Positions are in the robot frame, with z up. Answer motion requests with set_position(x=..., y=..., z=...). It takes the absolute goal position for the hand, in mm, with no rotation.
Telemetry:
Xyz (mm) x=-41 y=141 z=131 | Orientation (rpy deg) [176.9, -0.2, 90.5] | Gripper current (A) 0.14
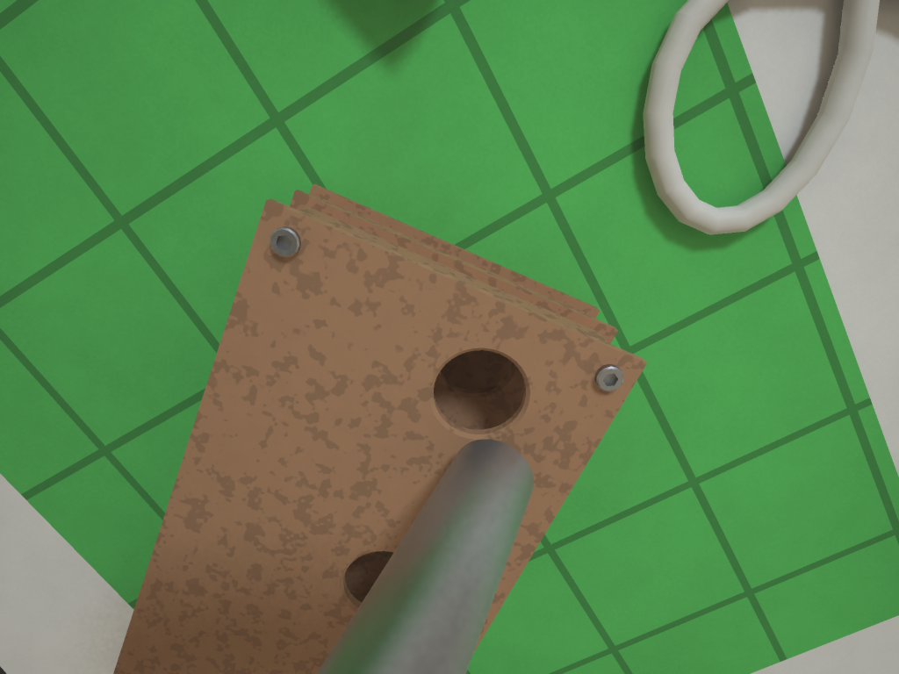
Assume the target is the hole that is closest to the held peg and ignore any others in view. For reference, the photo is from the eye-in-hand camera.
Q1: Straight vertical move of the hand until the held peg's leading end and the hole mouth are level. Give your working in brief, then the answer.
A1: Now at x=-41 y=141 z=131
Move by x=0 y=0 z=-7
x: -41 + 0 = -41
y: 141 + 0 = 141
z: 131 - 7 = 124
Answer: set_position(x=-41, y=141, z=124)
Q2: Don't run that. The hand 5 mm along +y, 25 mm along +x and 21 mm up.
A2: set_position(x=-16, y=146, z=152)
